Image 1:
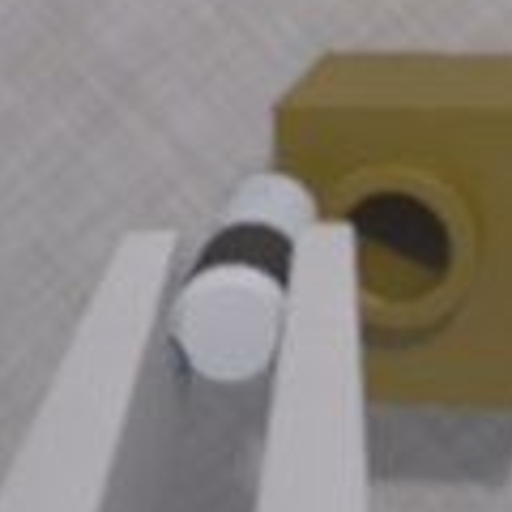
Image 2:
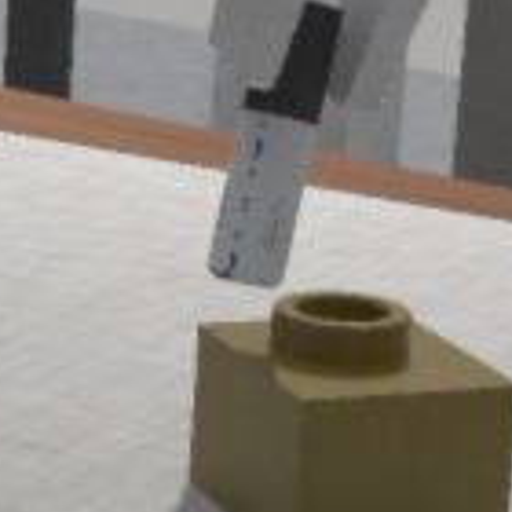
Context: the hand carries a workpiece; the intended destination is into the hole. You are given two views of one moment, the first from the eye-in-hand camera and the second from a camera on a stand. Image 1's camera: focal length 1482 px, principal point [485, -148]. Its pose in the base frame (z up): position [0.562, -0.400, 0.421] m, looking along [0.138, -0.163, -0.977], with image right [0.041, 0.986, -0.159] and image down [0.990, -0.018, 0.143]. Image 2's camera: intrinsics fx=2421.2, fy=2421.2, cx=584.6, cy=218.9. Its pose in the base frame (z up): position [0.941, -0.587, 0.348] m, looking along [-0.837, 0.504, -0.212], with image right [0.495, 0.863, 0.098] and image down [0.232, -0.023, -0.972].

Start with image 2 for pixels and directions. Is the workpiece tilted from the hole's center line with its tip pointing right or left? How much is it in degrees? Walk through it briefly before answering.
Tip at [242, 283]
30 mm back along its center line: [288, 80]
If it were straight, that would be at [257, 77]
The difference has a component of 30.7 px right
At about 7.07 px/mm, that's 30.7 / 7.07 = 4.3 mm
Its rear end leans asin(4.3 / 30) = 8° that way, so its tip points left
=> 8 degrees left
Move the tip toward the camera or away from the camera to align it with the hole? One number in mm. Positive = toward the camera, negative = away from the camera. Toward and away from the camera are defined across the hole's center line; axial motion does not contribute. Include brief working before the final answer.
Image 2: tip at [242, 283], hole at [342, 308]
Image 1: tip at [269, 219], hole at [392, 249]
Let g be the gap along the axis, d the offset away from image 2's camera, and s the offset to the right in image 2
s ≈ -14.6 mm
In image 2 it looks 2.5 mm out along the axis: 0.97 g + 0.26 d + 0.01 s = 2.5
In image 1 it looks 3.9 mm out along the axis: 0.45 g - 0.89 d - 0.09 s = 3.9
Solving: g = 3.1 mm, d = -1.3 mm
=> -1.3
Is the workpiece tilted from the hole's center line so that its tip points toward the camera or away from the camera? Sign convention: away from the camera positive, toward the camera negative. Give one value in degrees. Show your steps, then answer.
If it were straight, the workpiece would be seen about 76° from end-on
It's seen about 89° from end-on
Its rear end leans 89 - 76 = 13° away from the camera, so its tip points toward the camera
=> -13
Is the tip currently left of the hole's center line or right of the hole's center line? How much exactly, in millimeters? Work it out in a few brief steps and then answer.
Tip at [242, 283], hole at [342, 308]
Gap along the axis ≈ 3.0 mm
Pushed straight in, it lands at [241, 303]
Its miss has a component of 101.7 px left
Scale that way ≈ 6.96 px/mm
Offset = 101.7 / 6.96 = 14.6 mm
=> 14.6 mm left
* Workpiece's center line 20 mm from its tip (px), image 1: [253, 264]
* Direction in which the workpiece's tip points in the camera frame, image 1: [-0.06, 0.01, 1.00]
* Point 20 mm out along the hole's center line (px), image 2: [353, 173]
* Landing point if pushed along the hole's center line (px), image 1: [277, 209]
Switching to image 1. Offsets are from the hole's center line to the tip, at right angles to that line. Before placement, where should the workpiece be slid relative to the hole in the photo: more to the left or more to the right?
It should be slid more to the right.
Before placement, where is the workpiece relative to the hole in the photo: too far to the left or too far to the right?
It's too far to the left.
